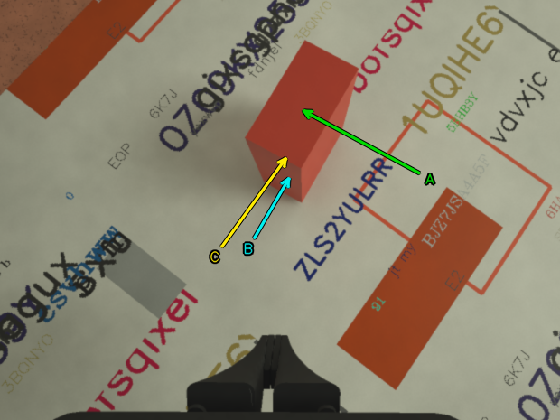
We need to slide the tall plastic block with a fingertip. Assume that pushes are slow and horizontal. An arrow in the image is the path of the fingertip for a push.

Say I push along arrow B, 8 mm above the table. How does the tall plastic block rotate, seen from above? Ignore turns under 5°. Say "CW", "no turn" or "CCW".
no turn
